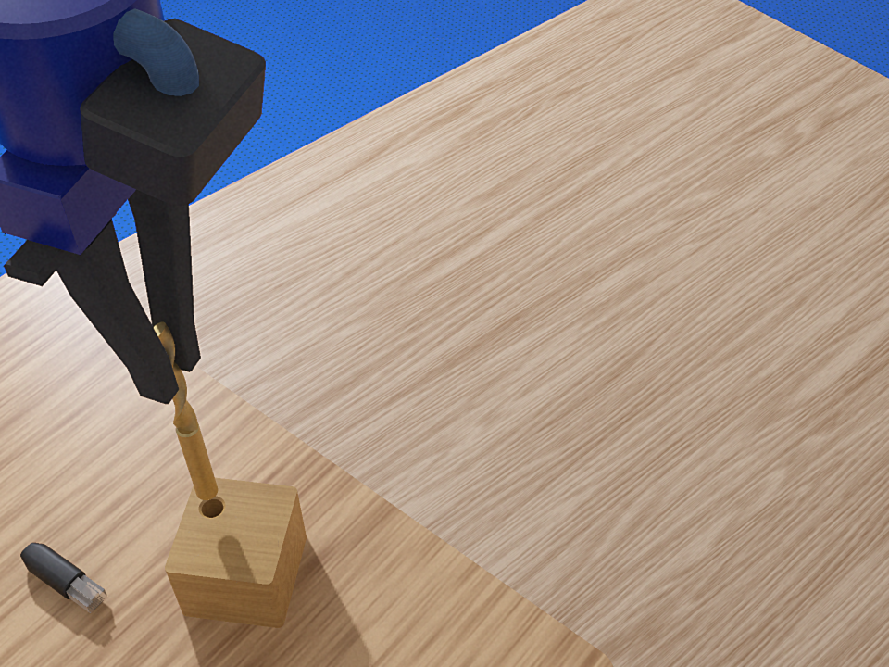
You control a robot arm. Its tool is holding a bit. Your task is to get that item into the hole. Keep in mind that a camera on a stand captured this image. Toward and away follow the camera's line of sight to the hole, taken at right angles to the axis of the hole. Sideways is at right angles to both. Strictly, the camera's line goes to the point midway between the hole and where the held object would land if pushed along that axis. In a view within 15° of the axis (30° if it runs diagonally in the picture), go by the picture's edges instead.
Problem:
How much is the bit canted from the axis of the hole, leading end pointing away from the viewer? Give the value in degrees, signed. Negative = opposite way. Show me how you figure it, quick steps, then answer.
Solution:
Leading end at [207, 492]
50 mm back along its center line: [187, 428]
If it were straight, that would be at [187, 428]
The difference has a component of 0.2 px away from the viewer
At about 1.77 px/mm, that's 0.2 / 1.77 = 0.1 mm
Its rear end leans asin(0.1 / 50) = 0° that way
Final answer: 0
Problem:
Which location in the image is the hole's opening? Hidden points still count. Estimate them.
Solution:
[212, 507]
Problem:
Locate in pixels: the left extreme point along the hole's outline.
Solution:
[201, 510]
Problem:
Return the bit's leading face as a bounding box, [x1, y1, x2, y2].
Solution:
[198, 485, 216, 499]
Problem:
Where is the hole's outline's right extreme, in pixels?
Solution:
[222, 503]
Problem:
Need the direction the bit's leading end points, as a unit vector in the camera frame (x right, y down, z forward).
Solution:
[0.02, 0.67, 0.75]
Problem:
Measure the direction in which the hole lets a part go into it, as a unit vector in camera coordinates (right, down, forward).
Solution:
[0.02, 0.67, 0.75]
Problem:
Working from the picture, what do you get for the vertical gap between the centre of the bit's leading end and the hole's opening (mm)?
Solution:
12.5
